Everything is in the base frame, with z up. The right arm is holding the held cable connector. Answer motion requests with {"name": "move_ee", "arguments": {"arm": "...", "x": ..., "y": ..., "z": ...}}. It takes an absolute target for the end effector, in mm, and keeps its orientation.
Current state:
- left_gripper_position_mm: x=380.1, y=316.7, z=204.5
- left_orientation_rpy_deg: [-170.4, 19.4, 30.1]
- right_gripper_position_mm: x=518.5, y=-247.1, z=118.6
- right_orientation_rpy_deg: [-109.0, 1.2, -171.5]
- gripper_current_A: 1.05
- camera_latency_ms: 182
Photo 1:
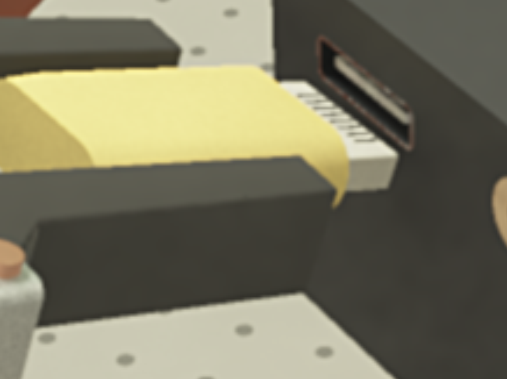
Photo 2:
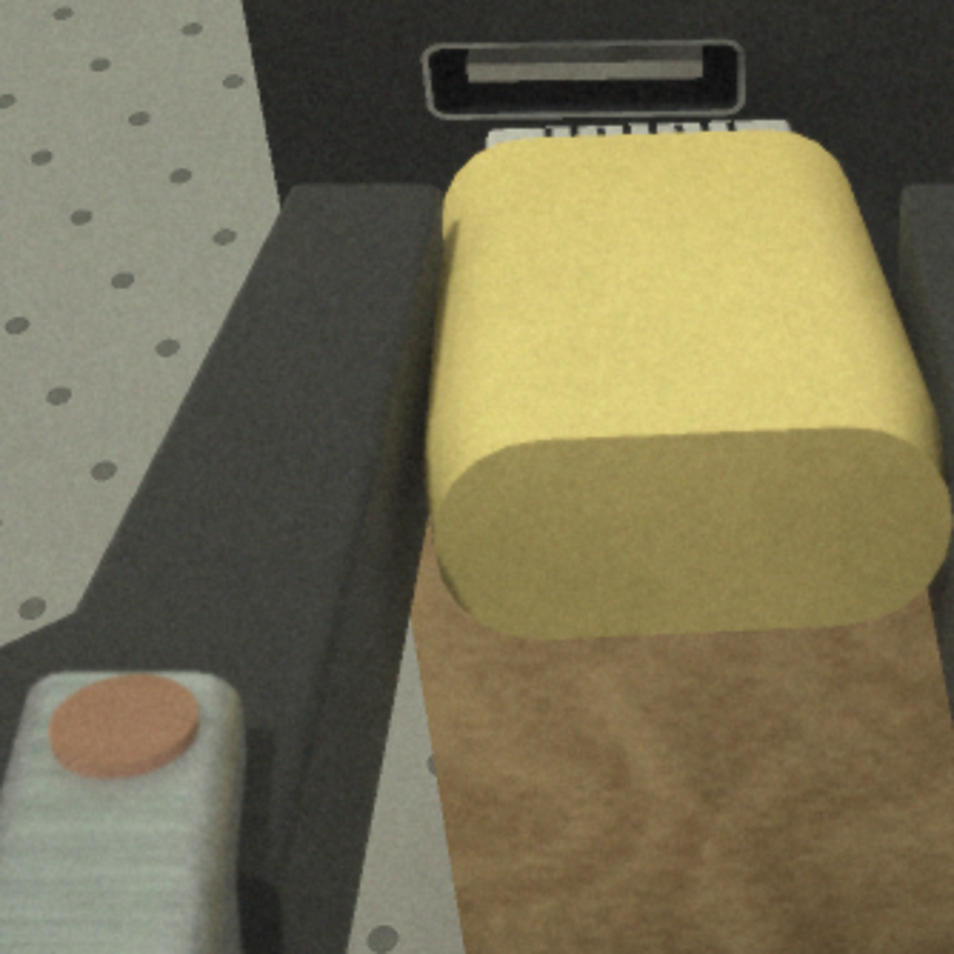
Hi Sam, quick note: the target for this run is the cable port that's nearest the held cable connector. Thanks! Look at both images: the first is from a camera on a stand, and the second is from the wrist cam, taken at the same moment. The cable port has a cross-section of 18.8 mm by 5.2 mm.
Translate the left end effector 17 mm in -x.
{"name": "move_ee", "arguments": {"arm": "left", "x": 363.1, "y": 316.7, "z": 204.5}}
